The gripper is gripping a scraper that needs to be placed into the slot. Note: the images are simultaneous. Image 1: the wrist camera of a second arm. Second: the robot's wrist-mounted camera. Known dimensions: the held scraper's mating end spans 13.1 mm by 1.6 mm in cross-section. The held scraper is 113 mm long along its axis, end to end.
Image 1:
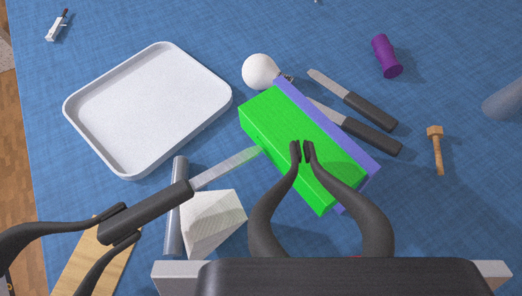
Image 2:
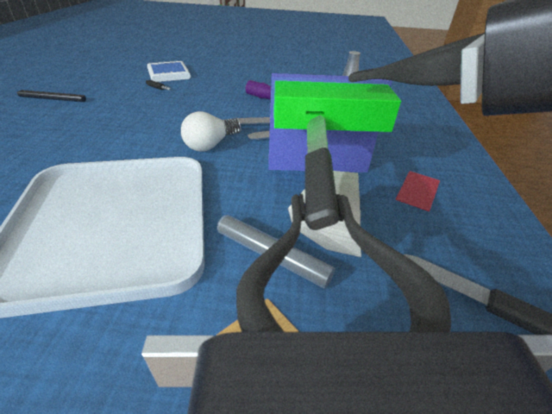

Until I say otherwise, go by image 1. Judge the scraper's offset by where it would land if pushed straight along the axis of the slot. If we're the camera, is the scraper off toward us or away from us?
away from us
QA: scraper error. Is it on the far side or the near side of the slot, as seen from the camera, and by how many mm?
Far side, 2.3 mm
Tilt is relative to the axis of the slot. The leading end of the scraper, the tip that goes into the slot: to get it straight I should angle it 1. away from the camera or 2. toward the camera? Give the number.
1
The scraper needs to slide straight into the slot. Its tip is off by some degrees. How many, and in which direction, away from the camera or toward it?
2 degrees, toward the camera.
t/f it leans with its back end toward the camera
false
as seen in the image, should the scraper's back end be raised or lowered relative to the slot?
it should be lowered.
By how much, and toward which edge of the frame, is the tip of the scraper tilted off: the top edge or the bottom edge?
5° toward the bottom edge
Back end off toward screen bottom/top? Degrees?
Toward screen top, 5°
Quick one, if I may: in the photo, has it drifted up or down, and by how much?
Down, 1.3 mm
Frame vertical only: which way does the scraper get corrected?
Toward the top
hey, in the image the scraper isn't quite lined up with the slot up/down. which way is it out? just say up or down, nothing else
down
